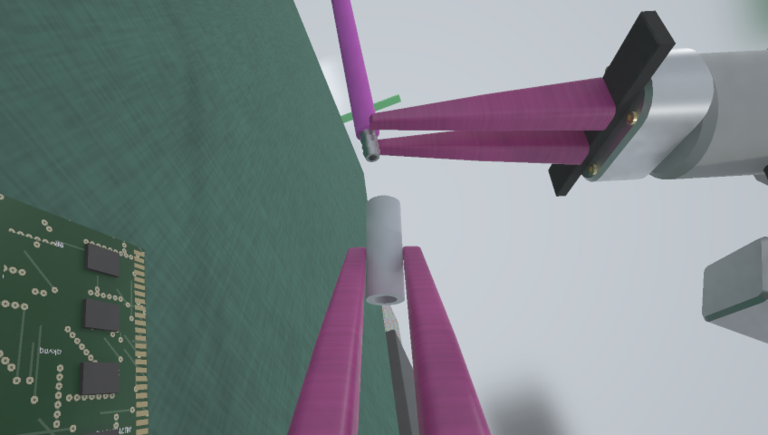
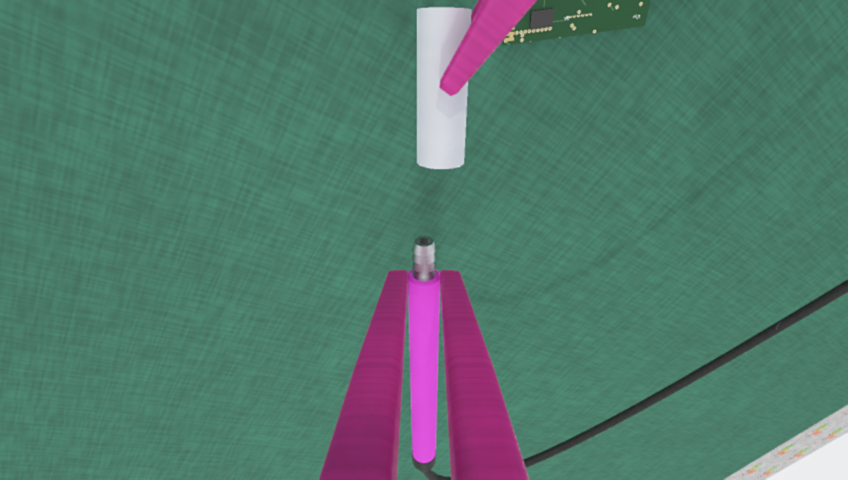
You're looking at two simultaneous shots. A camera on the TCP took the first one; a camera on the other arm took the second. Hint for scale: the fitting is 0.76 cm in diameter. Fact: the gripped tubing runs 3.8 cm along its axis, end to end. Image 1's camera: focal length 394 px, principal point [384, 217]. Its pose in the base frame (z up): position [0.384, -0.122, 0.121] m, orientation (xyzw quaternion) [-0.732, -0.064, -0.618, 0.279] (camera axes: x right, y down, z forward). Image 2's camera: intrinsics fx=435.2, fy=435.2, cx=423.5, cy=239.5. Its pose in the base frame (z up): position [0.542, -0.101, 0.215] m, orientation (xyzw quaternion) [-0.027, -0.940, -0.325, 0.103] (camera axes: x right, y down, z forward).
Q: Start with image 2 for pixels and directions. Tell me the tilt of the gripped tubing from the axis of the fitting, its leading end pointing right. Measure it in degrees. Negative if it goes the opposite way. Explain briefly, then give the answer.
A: Leading end at [440, 163]
30 mm back along its center line: [443, 44]
If it were straight, that would be at [442, 46]
The difference has a component of 0.8 px right
At about 4.1 px/mm, that's 0.8 / 4.1 = 0.2 mm
Its rear end leans asin(0.2 / 30) = 0° that way
Final answer: 0

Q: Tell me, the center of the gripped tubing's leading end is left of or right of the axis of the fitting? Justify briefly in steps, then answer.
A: Leading end at [440, 163], fitting at [423, 241]
Gap along the axis ≈ 26.1 mm
Pushed straight on, it lands at [438, 241]
Its miss has a component of 14.6 px right
Scale that way ≈ 3.22 px/mm
Offset = 14.6 / 3.22 = 4.5 mm
Final answer: Right

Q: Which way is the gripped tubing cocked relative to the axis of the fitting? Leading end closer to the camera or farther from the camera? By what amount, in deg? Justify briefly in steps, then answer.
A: Leading end at [440, 163]
30 mm back along its center line: [443, 44]
If it were straight, that would be at [442, 46]
The difference has a component of 3.4 px farther from the camera
At about 0.73 px/mm, that's 3.4 / 0.73 = 4.7 mm
Its rear end leans asin(4.7 / 30) = 9° that way, so its leading end points closer to the camera
Final answer: 9 degrees closer
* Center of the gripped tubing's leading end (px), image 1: [383, 204]
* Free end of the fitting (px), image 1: [372, 157]
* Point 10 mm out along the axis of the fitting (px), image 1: [376, 176]
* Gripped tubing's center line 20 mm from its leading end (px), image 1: [384, 251]
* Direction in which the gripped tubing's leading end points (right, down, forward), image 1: [-0.02, -0.87, 0.49]
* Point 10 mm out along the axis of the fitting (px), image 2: [423, 213]
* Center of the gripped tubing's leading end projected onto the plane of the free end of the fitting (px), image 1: [372, 151]
